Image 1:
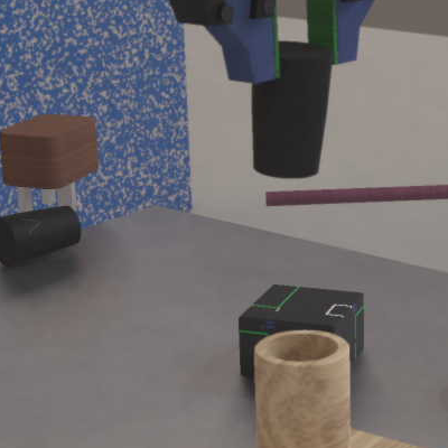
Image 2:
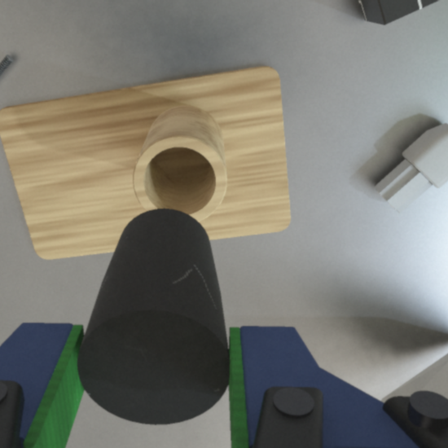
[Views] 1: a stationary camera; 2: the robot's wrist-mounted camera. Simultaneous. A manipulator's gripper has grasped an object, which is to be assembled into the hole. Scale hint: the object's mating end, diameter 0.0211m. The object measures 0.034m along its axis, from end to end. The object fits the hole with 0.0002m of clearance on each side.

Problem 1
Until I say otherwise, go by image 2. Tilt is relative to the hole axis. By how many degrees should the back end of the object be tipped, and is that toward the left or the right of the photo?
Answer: 2°, toward the left.
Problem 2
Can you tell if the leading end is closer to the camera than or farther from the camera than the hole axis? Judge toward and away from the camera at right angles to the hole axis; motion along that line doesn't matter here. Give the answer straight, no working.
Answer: Closer
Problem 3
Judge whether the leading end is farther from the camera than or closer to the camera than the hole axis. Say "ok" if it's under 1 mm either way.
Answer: Closer
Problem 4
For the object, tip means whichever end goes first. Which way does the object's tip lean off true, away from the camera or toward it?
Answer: Toward
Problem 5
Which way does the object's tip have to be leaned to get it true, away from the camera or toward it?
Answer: Away
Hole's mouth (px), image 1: x=301, y=347
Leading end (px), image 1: x=286, y=168
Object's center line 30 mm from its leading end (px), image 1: x=291, y=65
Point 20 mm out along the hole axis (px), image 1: x=300, y=283
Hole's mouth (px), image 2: x=179, y=182
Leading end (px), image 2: x=164, y=249
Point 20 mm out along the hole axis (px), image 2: x=175, y=207
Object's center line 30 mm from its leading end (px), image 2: x=155, y=350
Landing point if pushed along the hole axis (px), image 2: x=178, y=167
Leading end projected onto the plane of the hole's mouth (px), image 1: x=290, y=343
